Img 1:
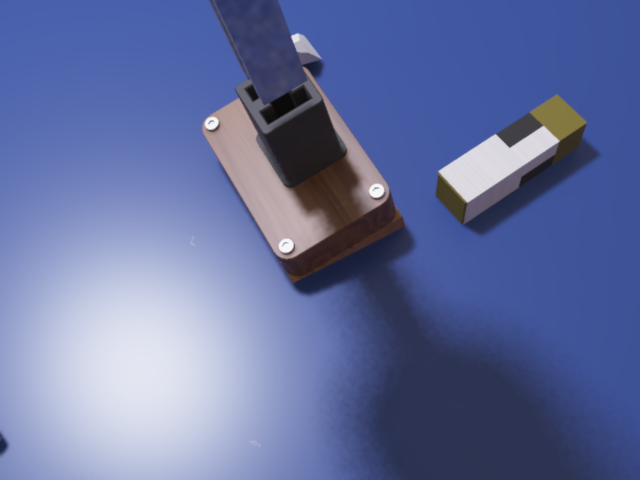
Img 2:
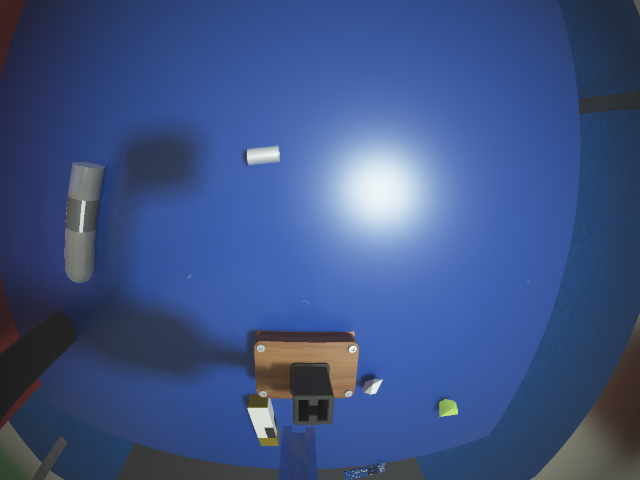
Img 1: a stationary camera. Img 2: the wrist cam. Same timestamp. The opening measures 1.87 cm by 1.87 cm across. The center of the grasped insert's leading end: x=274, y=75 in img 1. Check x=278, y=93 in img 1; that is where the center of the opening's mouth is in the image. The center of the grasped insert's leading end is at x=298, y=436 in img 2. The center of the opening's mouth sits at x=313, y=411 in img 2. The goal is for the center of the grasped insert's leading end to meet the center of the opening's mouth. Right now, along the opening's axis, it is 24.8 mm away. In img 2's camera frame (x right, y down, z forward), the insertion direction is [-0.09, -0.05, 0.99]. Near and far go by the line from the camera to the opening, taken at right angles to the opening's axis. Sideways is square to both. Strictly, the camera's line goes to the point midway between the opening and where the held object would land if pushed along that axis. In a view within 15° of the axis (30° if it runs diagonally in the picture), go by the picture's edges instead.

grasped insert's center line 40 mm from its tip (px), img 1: x=245, y=7
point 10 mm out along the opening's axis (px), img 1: x=271, y=79
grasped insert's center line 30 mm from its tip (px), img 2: x=298, y=475
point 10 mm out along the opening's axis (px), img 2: x=314, y=420
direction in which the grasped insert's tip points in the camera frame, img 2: [-0.05, -0.05, 1.00]
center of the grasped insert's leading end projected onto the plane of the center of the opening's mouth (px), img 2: x=297, y=411
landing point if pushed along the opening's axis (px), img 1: x=290, y=111

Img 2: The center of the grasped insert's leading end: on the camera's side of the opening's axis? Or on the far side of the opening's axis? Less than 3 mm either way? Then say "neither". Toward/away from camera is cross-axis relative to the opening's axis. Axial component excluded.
neither

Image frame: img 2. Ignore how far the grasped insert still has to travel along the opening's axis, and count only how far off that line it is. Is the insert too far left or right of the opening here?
left

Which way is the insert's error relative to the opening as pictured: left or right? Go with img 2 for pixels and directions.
Left

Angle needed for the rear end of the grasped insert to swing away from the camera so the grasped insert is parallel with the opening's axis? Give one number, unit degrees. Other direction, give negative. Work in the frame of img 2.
0

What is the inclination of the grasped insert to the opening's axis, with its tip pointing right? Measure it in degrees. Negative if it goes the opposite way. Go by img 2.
2

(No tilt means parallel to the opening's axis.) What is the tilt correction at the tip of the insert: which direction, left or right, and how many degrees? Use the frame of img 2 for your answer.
Left, 2°

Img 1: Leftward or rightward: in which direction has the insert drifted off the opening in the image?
Rightward

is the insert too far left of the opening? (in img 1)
no
